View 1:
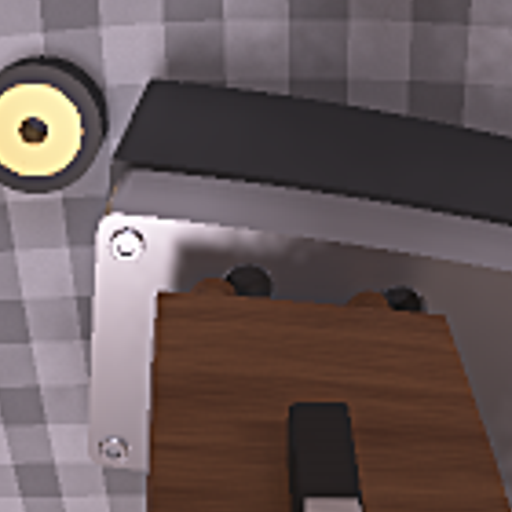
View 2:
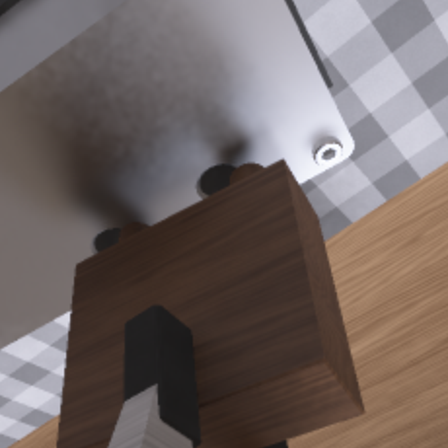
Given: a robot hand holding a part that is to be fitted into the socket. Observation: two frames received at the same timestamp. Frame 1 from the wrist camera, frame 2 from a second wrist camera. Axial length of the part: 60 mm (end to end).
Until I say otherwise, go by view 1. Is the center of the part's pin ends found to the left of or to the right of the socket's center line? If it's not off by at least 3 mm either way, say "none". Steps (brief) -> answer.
Leading end at [290, 300], socket at [324, 300]
Gap along the axis ≈ 1.9 mm
Pushed straight in, it lands at [290, 295]
Its miss has a component of 33.3 px to the left
Scale that way ≈ 5.42 px/mm
Offset = 33.3 / 5.42 = 6.1 mm
Answer: Left
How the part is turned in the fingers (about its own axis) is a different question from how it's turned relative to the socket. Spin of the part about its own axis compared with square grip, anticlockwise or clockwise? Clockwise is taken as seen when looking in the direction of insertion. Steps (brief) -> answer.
Across its leading end, its midline runs from [190, 292] to [386, 309]
Square in the fingers, that would run from [190, 303] to [389, 298]
So it's rolled about 8° clockwise
Answer: Clockwise
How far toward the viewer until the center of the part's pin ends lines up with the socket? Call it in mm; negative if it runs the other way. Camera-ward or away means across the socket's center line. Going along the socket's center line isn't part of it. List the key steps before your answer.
View 1: leading end at [290, 300], socket at [324, 300]
View 2: leading end at [191, 207], socket at [165, 215]
Let g be the gap along the axis, d the offset away from view 1's camera, and s the offset to the right in view 1
s ≈ -6.1 mm
In view 1 it looks -0.9 mm out along the axis: 0.47 g + 0.88 d + 0.04 s = -0.9
In view 2 it looks -0.4 mm out along the axis: 0.7 g - 0.56 d + 0.44 s = -0.4
Solving: g = 1.9 mm, d = -1.7 mm
Answer: -1.7
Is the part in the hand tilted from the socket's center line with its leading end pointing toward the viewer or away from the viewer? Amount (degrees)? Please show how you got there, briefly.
If it were straight, the part would be seen about 28° from end-on
It's seen about 38° from end-on
Its rear end leans 38 - 28 = 10° away from the viewer, so its leading end points toward the viewer
Answer: Toward, 10°
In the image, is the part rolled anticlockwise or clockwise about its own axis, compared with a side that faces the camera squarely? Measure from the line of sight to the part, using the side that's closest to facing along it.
Clockwise
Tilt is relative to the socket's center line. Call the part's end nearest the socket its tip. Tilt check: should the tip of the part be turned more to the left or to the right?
right
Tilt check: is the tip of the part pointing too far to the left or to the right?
left
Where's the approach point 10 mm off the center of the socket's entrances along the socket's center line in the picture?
[328, 326]
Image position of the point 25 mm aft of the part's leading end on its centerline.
[305, 394]
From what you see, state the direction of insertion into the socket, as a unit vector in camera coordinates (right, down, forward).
[-0.01, -0.64, 0.77]
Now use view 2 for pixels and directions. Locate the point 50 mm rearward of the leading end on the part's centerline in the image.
[201, 388]
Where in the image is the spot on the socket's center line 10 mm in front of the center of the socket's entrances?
[172, 247]
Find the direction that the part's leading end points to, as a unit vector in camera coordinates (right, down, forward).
[-0.01, -0.77, 0.64]
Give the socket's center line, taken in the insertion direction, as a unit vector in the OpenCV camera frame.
[-0.16, -0.81, 0.57]
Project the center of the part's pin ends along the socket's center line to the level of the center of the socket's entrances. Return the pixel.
[189, 201]
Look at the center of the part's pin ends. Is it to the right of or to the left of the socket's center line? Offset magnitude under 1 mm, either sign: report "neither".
Right
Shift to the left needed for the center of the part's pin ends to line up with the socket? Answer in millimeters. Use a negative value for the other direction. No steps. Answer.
6.0
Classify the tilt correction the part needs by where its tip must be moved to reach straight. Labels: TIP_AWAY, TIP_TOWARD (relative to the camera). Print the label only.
TIP_TOWARD
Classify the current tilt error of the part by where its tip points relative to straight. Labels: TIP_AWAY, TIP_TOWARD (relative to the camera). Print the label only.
TIP_AWAY
